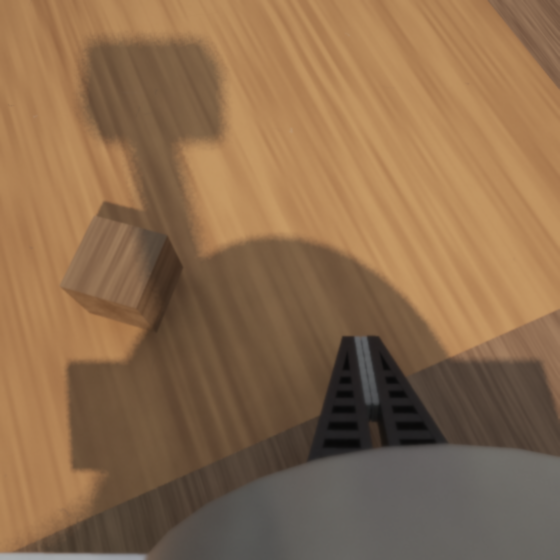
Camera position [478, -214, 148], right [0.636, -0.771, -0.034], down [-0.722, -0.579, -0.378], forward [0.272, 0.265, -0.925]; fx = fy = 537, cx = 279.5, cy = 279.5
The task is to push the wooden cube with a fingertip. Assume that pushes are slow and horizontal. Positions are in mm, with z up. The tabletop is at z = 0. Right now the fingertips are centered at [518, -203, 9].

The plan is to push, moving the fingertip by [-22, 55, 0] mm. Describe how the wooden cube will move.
It slides along with almost no turn.
